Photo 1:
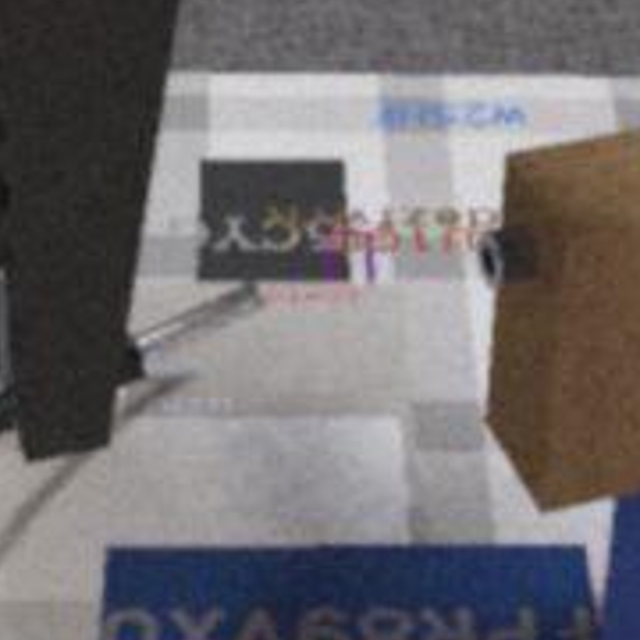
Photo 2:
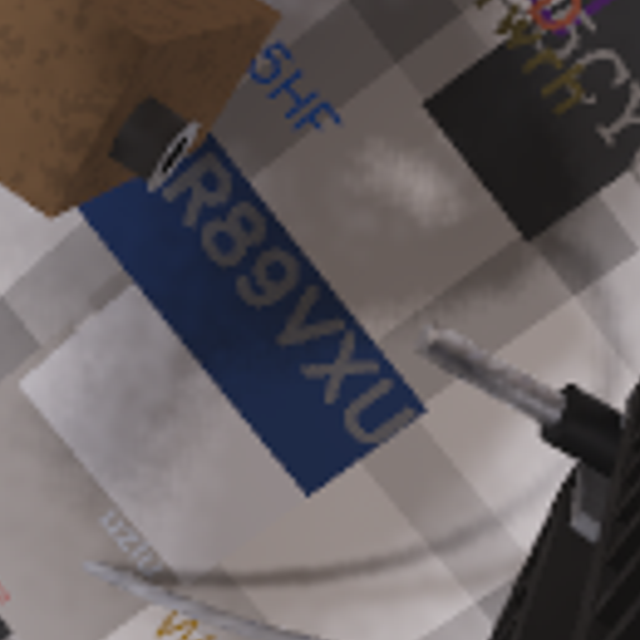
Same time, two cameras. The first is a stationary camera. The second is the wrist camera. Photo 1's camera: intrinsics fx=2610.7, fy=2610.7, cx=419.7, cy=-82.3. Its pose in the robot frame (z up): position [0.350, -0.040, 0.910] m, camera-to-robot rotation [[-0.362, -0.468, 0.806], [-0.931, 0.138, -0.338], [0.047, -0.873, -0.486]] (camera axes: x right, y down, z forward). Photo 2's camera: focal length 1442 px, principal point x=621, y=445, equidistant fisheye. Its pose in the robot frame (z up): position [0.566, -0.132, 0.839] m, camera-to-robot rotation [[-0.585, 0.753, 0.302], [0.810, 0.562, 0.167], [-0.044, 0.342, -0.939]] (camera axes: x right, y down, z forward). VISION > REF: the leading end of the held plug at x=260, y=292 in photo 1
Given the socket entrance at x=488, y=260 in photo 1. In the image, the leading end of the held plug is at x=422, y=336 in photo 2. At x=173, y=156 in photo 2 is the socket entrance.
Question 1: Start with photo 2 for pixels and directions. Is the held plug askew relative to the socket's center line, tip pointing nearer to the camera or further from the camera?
Nearer

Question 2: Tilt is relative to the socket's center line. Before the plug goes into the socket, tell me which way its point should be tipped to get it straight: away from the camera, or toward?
Away

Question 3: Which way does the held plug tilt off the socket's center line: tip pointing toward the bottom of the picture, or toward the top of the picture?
Down

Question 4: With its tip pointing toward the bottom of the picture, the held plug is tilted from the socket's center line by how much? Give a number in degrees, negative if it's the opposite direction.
5

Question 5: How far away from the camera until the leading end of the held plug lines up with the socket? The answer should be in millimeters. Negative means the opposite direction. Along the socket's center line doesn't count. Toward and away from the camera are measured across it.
2
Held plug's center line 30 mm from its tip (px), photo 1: x=52, y=390
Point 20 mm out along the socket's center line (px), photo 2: x=324, y=261
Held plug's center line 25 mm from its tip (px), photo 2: x=608, y=441
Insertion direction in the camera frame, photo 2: [-0.81, -0.56, -0.17]
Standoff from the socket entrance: 33 mm
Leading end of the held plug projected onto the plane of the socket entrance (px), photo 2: x=166, y=159
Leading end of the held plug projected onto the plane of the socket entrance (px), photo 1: x=489, y=248
